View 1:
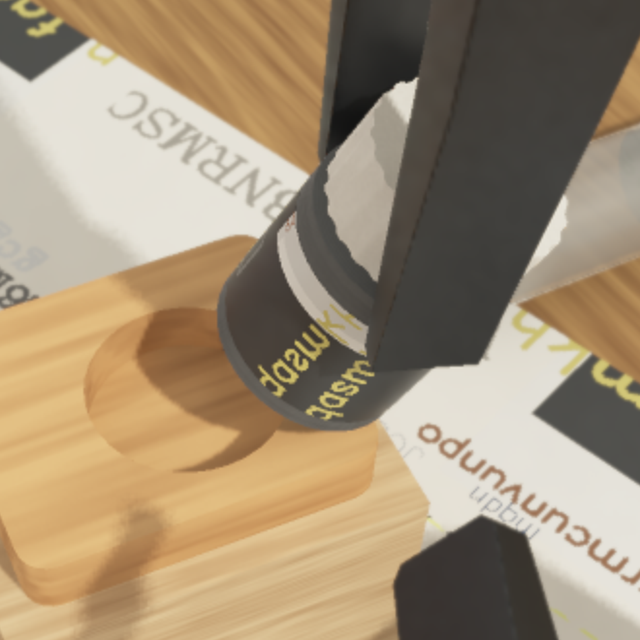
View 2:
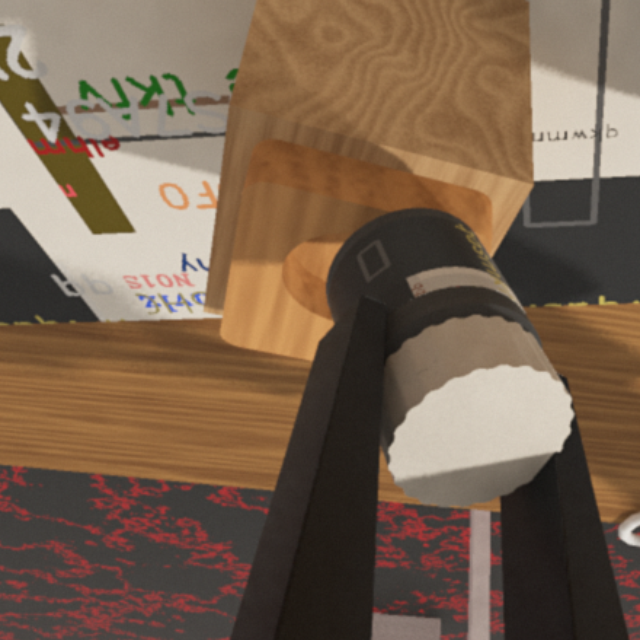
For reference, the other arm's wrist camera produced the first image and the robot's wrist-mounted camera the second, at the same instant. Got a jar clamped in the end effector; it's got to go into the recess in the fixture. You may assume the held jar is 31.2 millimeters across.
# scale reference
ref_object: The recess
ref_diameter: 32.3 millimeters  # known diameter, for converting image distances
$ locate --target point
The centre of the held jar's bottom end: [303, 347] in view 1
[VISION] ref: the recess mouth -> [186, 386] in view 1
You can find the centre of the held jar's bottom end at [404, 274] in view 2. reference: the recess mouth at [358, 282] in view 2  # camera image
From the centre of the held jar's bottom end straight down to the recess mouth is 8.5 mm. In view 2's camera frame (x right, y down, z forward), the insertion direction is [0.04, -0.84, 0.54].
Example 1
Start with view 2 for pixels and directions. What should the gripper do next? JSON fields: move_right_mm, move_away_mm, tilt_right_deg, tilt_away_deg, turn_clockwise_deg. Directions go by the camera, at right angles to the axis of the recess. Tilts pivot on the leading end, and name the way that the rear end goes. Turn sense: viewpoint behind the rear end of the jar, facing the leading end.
{"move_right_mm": -9.0, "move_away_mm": 15.4, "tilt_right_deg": -17, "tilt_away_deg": 19, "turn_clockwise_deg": 0}
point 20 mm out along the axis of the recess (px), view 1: [185, 304]
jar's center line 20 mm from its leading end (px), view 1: [370, 275]
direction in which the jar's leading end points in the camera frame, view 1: [-0.38, 0.48, 0.79]
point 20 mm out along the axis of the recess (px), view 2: [349, 363]
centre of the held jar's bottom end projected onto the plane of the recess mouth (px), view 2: [407, 240]
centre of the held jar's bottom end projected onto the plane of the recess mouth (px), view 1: [300, 381]
